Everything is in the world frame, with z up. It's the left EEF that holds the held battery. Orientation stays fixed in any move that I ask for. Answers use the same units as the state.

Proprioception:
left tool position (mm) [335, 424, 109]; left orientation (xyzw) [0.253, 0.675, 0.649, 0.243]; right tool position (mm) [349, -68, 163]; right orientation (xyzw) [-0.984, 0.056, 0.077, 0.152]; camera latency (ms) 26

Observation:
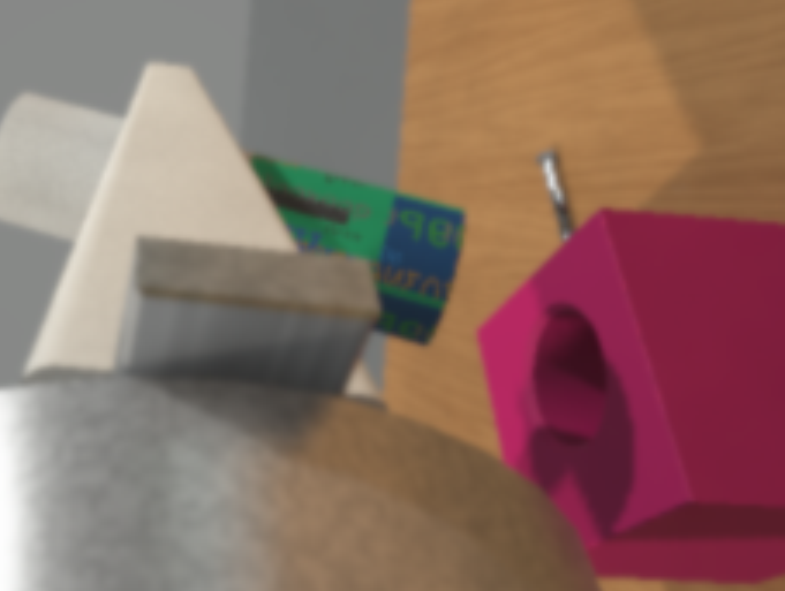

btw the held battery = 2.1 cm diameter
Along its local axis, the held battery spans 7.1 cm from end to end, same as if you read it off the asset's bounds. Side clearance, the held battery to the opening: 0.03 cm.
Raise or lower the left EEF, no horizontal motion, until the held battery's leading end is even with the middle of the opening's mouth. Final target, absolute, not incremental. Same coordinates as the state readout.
[335, 424, 83]

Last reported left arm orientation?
[0.253, 0.675, 0.649, 0.243]
